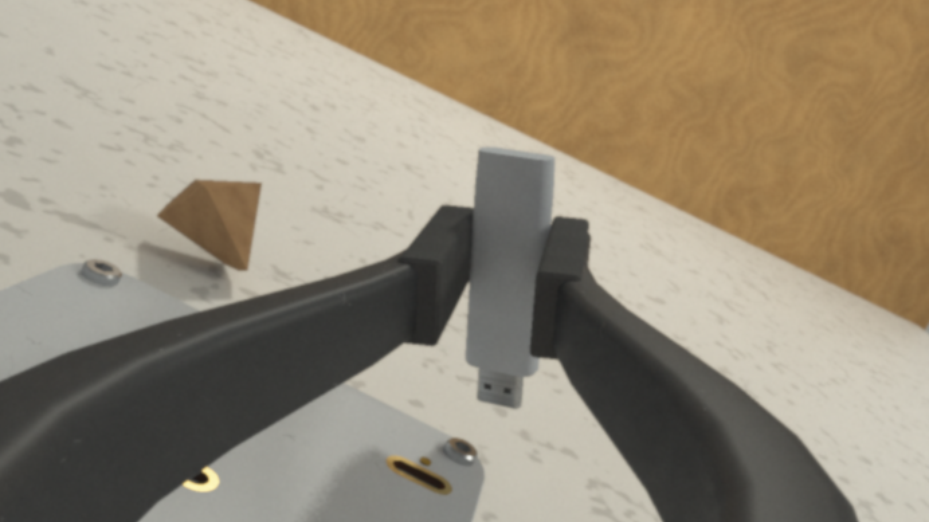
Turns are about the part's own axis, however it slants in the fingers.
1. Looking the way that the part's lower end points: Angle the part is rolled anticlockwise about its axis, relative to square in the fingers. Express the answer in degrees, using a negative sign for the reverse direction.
-13

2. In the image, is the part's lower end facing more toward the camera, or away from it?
Away
